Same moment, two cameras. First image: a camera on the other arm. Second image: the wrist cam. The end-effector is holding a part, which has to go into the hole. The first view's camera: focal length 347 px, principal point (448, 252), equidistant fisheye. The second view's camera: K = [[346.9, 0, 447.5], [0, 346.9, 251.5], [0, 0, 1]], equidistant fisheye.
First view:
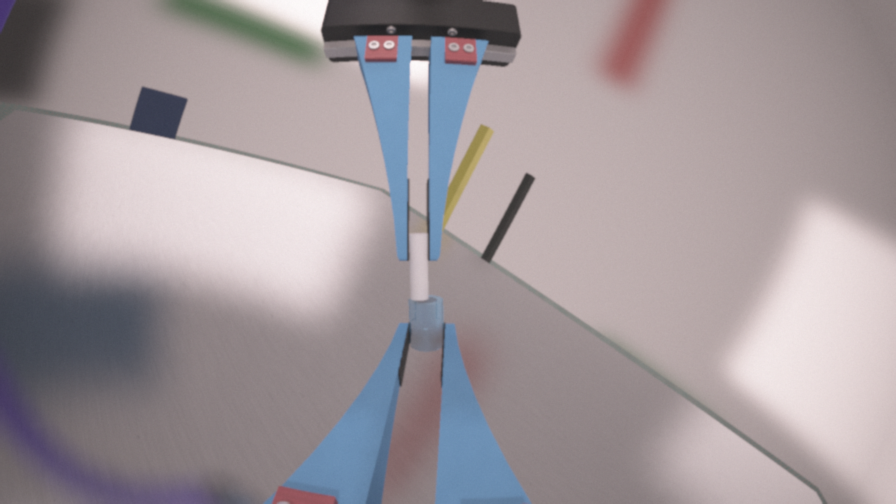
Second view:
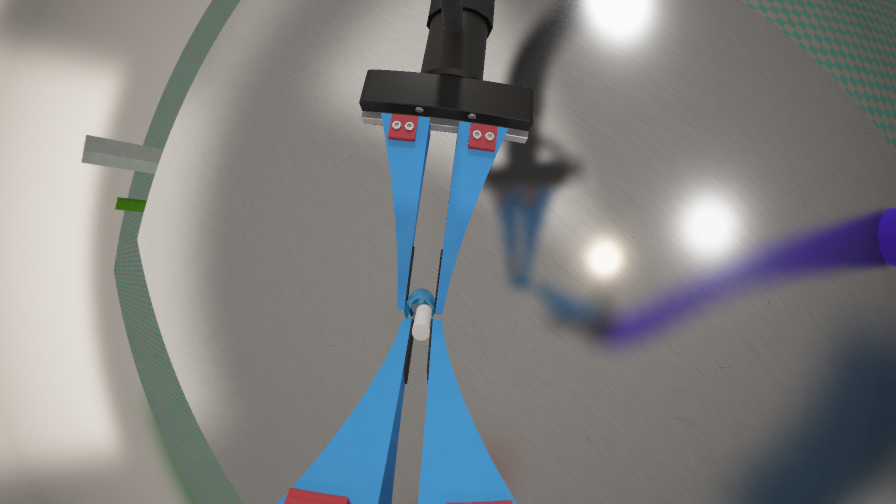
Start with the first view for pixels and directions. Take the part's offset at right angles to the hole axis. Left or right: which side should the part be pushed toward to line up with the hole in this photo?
right

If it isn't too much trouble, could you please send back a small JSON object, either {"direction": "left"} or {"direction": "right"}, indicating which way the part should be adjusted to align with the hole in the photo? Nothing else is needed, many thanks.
{"direction": "right"}

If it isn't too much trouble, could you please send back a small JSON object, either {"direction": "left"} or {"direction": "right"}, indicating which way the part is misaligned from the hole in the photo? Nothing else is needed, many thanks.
{"direction": "left"}

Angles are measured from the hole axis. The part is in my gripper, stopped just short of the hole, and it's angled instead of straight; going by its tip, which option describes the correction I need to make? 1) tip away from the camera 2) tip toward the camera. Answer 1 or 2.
1

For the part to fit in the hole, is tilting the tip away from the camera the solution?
Yes
